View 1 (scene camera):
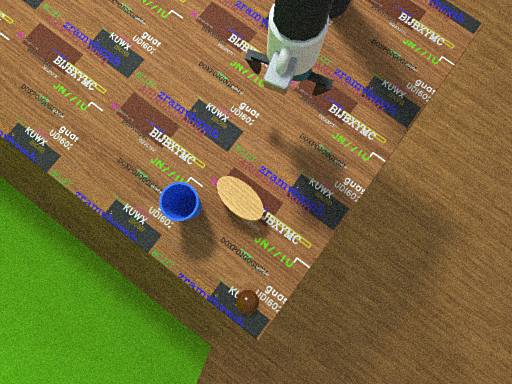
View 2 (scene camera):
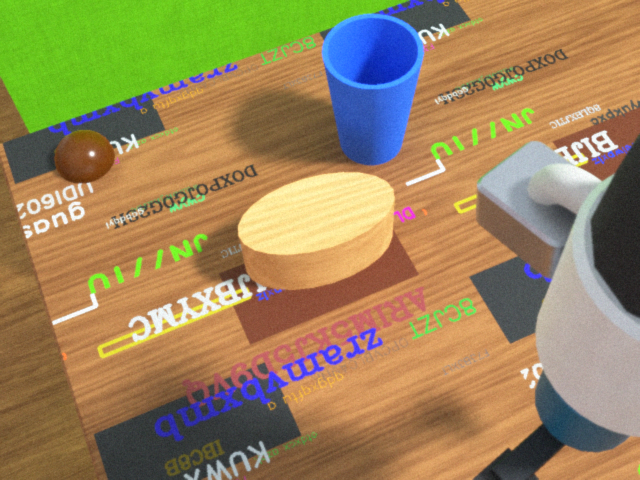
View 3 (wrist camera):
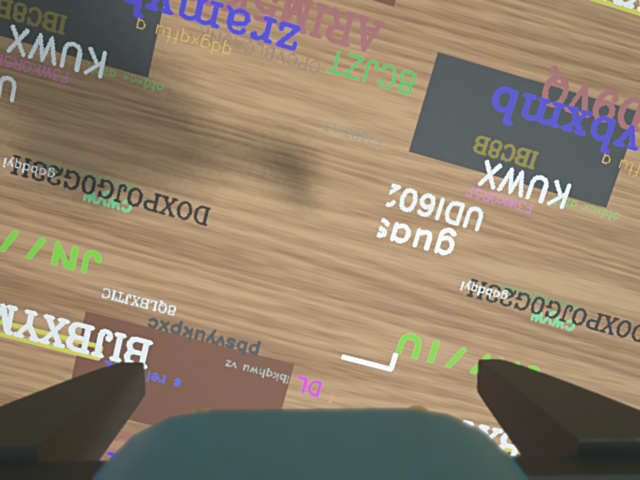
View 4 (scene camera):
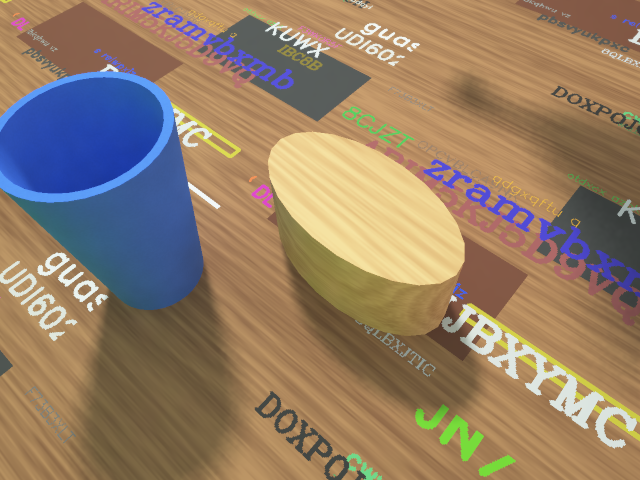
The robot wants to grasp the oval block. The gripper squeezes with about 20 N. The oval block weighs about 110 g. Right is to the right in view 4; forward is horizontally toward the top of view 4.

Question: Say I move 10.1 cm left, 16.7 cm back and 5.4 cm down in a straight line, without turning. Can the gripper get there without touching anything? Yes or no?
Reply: Yes
